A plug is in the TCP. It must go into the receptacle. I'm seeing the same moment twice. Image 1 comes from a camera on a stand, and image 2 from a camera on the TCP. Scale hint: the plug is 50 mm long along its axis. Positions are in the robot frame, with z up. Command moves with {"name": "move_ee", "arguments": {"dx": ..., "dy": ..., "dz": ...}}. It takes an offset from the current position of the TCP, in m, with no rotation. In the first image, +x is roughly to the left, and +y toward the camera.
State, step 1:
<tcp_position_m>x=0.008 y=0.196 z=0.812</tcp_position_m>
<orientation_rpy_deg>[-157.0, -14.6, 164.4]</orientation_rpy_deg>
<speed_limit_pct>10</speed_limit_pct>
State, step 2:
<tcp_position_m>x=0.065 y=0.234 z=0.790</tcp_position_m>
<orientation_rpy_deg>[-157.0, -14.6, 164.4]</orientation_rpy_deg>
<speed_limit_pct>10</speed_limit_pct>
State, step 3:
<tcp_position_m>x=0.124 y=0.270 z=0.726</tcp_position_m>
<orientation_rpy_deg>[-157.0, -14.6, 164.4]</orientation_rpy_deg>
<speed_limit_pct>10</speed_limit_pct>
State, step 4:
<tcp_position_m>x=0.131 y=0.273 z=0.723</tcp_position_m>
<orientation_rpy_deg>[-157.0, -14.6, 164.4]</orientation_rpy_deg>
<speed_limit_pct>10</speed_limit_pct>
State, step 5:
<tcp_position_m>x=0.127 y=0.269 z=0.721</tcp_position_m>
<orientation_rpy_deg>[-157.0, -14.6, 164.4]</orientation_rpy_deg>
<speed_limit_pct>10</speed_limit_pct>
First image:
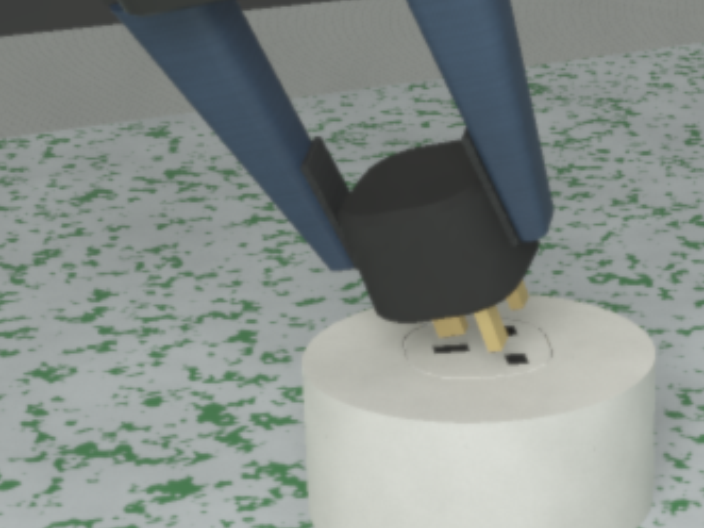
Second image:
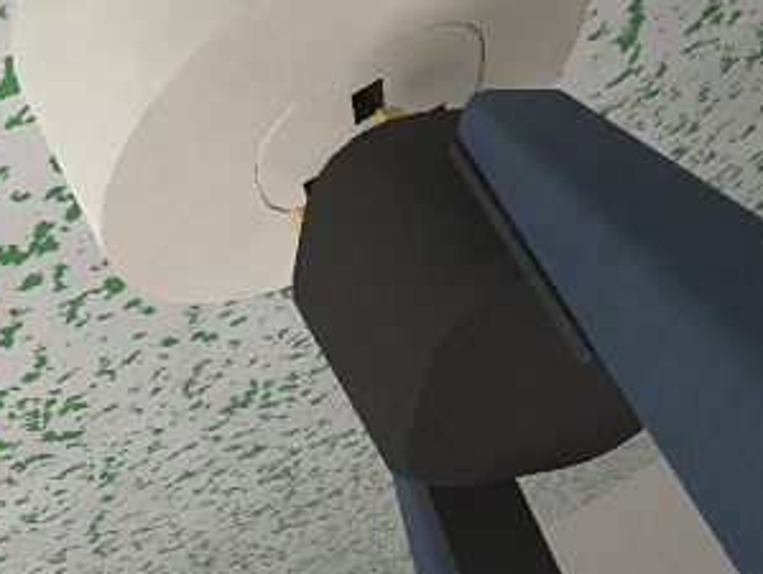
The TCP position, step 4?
x=0.131 y=0.273 z=0.723
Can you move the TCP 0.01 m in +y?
{"name": "move_ee", "arguments": {"dx": 0.000, "dy": 0.010, "dz": 0.000}}
